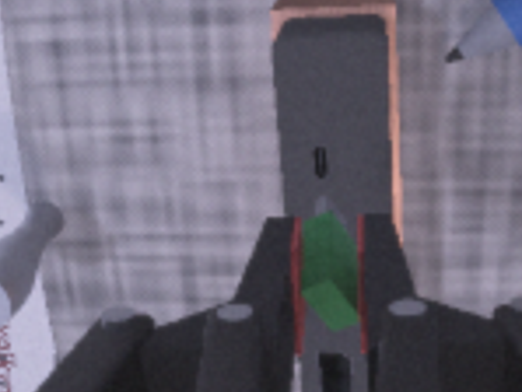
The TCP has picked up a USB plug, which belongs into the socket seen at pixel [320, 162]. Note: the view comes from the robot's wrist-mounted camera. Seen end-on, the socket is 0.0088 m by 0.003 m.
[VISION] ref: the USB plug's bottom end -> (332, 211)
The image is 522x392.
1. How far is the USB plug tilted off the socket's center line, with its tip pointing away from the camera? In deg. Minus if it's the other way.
-14
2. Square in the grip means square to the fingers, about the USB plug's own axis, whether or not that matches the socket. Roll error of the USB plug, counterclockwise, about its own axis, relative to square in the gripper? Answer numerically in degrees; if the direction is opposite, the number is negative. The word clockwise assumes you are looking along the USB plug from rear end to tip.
28
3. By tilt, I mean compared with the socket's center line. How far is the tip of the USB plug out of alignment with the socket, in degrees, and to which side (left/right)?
4 degrees, left
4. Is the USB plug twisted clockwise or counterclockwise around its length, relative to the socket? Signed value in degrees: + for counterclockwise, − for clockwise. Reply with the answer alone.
26
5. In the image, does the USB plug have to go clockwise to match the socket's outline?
Yes.
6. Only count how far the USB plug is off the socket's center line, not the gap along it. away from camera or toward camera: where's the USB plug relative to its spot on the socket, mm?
toward camera, 12.2 mm
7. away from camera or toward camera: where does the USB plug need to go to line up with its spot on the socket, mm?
away from camera, 12.2 mm
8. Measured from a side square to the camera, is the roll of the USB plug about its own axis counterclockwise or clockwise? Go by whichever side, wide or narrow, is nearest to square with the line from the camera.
counterclockwise
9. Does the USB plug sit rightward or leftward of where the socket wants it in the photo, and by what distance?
Rightward, 3.9 mm
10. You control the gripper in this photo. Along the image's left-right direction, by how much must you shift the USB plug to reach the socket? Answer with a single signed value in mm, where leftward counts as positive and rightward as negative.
+3.9 mm
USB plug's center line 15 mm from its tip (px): (331, 264)
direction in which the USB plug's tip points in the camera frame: [-0.05, -0.63, 0.78]
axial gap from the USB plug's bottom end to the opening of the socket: 54.3 mm
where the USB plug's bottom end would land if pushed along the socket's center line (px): (342, 119)
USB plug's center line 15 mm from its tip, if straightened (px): (328, 246)
